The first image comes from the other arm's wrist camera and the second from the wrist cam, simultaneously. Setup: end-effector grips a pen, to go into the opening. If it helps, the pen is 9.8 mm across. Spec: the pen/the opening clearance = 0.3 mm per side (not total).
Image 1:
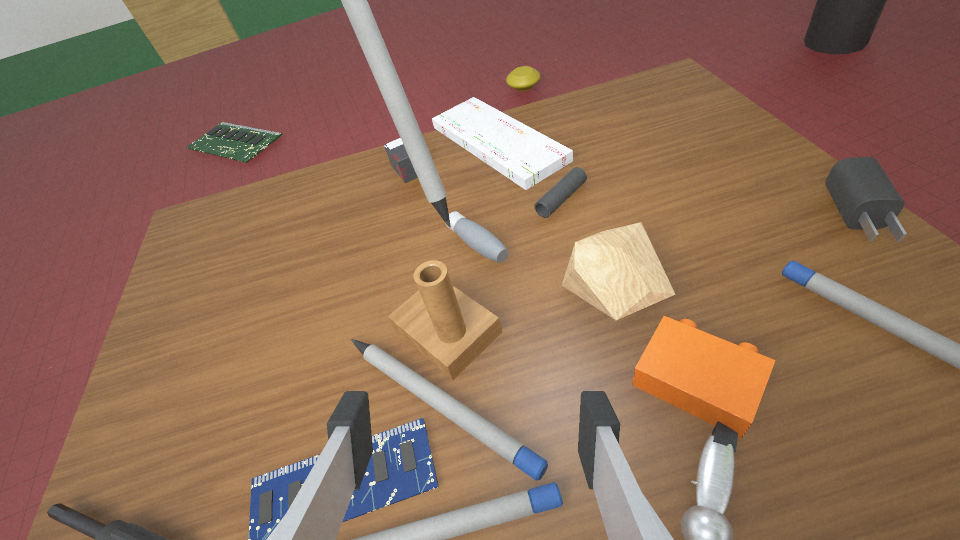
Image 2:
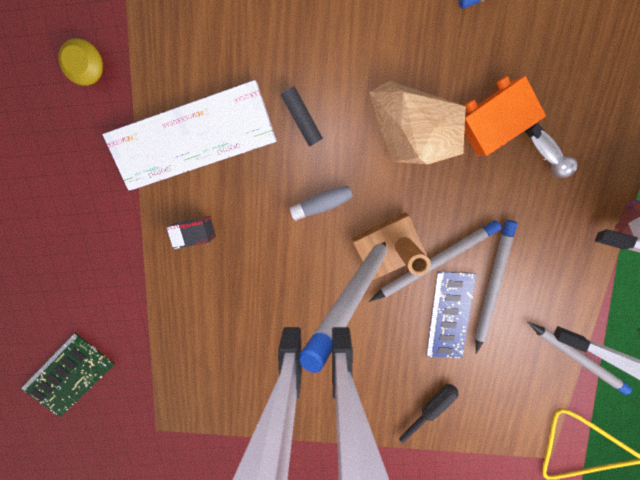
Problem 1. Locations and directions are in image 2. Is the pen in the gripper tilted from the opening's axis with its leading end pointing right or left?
Right

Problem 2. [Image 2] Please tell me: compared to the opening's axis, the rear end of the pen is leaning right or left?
Left

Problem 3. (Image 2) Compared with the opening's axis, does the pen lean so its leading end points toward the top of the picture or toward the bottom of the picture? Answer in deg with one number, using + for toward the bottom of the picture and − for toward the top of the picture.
-5

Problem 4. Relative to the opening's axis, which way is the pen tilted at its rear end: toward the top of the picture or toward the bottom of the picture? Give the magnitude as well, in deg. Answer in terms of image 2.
5 degrees down

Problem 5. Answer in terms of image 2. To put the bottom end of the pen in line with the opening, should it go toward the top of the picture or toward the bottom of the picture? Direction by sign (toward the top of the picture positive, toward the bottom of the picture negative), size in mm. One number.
-17.1

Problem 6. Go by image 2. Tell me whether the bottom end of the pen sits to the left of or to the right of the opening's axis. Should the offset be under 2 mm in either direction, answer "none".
Left

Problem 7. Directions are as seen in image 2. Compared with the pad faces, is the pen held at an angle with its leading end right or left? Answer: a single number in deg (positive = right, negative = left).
21
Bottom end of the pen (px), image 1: [449, 227]
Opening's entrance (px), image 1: [430, 273]
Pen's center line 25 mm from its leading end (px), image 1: [430, 182]
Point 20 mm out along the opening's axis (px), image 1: [419, 243]
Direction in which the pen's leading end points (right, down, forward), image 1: [0.34, 0.82, 0.45]
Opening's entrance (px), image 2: [419, 265]
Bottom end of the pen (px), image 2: [385, 242]
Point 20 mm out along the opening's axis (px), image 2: [427, 275]
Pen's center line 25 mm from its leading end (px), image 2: [377, 255]
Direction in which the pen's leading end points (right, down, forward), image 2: [0.37, -0.32, 0.87]
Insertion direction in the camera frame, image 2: [0.02, -0.27, 0.96]
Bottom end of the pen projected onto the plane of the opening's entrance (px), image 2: [384, 242]
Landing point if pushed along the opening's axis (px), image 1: [450, 227]

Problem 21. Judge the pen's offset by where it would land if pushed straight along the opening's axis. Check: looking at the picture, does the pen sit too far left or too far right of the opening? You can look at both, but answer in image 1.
Too far right
